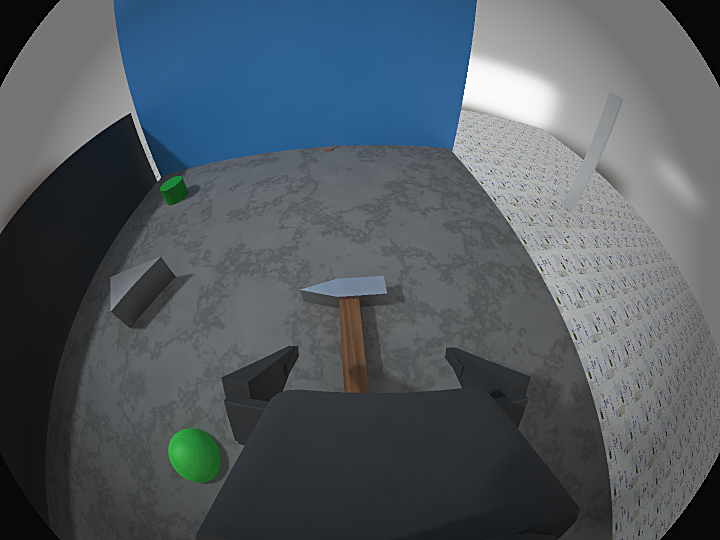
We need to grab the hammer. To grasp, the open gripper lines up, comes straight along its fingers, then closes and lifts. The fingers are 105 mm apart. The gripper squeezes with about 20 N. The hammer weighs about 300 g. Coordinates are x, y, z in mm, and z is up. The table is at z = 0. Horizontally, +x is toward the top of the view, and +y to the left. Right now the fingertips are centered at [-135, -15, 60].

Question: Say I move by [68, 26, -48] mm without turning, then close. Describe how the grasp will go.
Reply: It's held firmly, and lifts cleanly.

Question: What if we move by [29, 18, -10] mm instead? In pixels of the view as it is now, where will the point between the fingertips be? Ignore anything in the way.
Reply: [348, 324]

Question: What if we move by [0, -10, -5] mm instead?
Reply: [387, 356]
